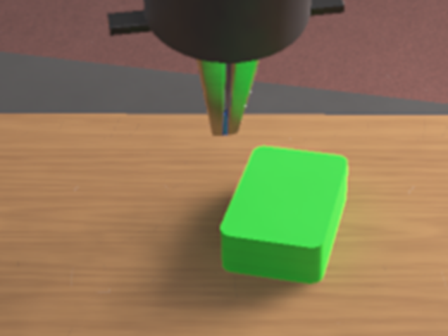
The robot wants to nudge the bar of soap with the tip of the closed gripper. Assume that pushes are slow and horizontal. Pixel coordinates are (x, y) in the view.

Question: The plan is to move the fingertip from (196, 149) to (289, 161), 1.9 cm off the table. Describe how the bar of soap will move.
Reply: It slides, and turns clockwise by about 25° (seen from above).
